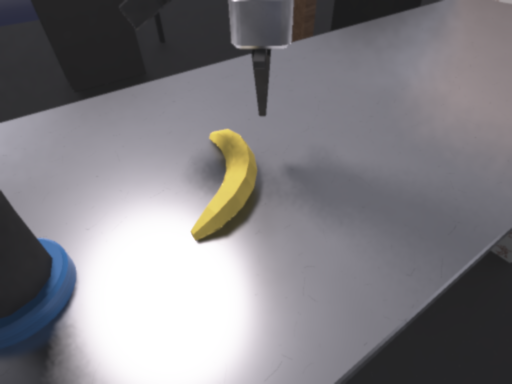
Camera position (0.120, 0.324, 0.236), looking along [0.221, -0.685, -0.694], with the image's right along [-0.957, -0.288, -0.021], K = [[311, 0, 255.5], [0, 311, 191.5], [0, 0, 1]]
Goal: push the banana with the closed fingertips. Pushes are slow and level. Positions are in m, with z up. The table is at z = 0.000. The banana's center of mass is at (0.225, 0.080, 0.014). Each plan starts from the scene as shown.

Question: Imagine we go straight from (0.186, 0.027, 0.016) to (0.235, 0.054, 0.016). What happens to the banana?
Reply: It slides, and turns counterclockwise by about 20° (seen from above).

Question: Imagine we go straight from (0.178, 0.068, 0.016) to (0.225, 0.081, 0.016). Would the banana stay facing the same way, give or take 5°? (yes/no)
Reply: yes
